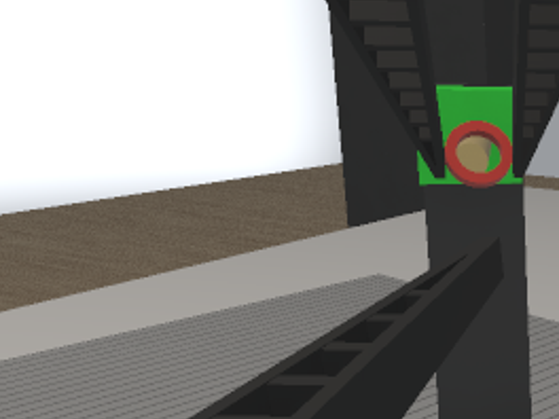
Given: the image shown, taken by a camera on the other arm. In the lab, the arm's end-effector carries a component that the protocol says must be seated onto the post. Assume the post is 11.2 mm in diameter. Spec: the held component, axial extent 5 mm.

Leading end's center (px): (478, 157)
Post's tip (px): (469, 160)
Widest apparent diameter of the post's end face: 37 px
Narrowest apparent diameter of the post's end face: 35 px
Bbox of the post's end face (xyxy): [451, 143, 488, 178]
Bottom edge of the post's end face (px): (471, 178)

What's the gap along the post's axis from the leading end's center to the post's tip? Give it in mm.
Can't tell exactly from nearly end-on: probably 0 to 22 mm. A look from the side would settle it.
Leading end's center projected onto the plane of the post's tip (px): (479, 150)
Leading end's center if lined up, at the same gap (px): (467, 167)

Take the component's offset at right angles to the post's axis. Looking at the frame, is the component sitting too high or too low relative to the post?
Too high

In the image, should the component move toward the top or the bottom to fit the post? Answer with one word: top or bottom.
bottom

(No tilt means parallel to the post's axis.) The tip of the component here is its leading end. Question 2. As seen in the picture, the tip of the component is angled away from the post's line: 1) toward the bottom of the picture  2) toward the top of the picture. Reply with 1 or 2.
1

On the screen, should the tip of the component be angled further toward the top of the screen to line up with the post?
Yes

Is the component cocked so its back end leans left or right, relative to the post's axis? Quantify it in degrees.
Can't tell exactly from this view: somewhere between 4 degrees right and 37 degrees right. I'd look again from closer, or from another side.
